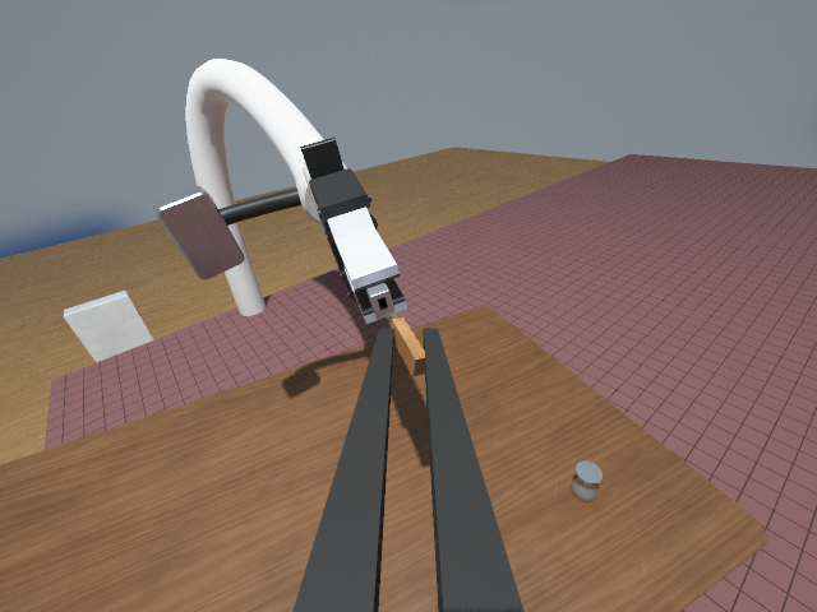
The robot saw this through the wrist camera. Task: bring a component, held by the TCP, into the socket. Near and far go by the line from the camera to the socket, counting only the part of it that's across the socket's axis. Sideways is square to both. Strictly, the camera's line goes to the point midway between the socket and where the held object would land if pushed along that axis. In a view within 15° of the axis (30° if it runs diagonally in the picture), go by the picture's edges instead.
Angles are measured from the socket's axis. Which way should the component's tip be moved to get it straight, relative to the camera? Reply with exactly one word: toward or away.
away
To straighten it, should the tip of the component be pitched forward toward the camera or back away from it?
The tip should be pitched back away from the camera.
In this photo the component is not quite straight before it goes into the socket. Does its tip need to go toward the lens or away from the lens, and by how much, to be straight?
Away from the lens, 4°
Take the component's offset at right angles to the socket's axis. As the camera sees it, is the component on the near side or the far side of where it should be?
the near side
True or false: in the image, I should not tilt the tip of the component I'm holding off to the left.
True
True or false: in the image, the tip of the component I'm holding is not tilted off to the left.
False
